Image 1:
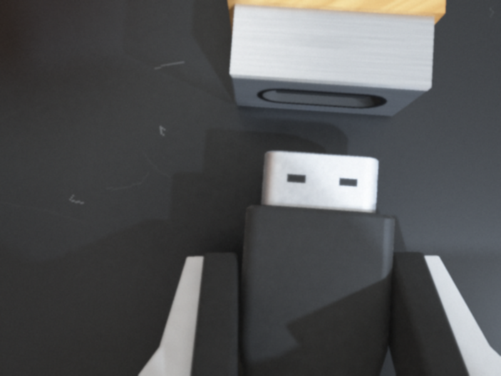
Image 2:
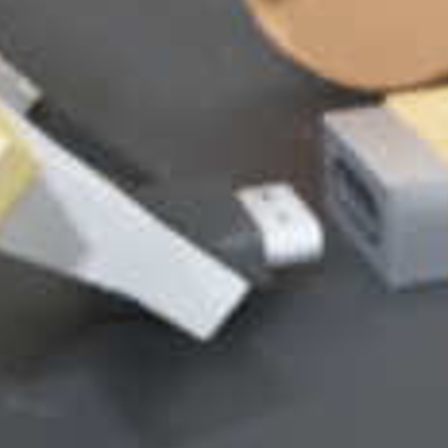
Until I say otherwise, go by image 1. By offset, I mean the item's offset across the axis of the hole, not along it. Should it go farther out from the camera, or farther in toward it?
Farther in toward the camera, 1.8 mm.
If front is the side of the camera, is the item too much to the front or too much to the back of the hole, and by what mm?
Too much to the back, 1.8 mm.
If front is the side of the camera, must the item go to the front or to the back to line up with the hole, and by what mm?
To the front, 1.8 mm.
